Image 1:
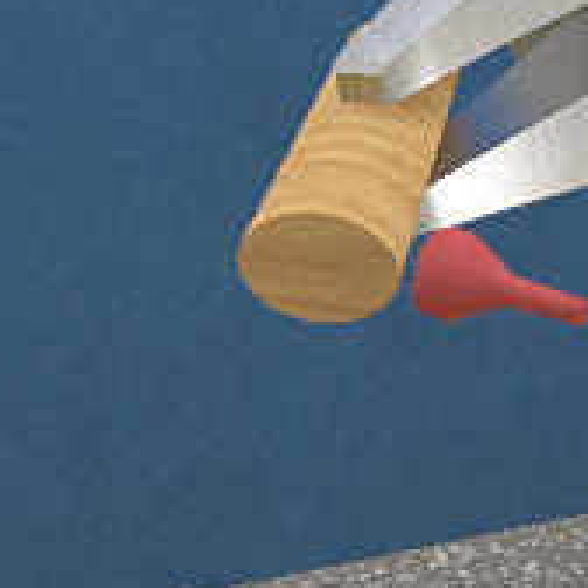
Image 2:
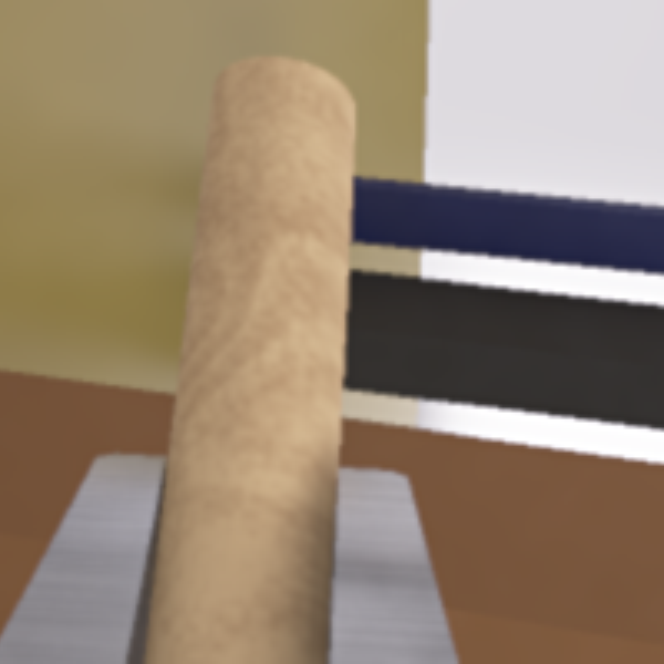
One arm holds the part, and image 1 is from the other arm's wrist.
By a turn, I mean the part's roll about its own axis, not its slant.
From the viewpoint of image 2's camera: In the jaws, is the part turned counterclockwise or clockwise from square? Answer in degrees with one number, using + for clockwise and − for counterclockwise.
-12
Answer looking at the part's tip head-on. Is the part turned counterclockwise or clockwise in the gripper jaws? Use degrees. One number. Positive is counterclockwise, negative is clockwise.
-12
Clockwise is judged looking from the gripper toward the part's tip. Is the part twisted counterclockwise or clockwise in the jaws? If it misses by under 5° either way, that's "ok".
Counterclockwise
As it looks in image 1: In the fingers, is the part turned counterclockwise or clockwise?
Clockwise
